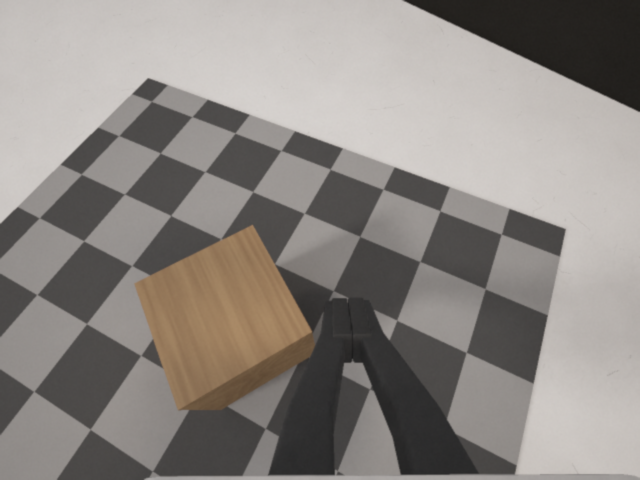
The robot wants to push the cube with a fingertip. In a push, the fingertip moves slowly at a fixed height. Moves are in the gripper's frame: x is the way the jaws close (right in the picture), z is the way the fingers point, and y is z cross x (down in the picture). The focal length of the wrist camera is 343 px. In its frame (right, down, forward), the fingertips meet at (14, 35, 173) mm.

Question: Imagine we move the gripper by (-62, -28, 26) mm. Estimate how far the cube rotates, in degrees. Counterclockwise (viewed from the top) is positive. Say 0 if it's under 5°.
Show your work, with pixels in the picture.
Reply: The push goes from (347, 309) to (232, 242).
In the picture, it goes mostly left.
The center of mass is at (236, 322). Projected to the push's height, it's at (230, 316).
The push's line passes above the center of mass.
Pushing left, above the center of mass, turns it counterclockwise.
Answer: 41
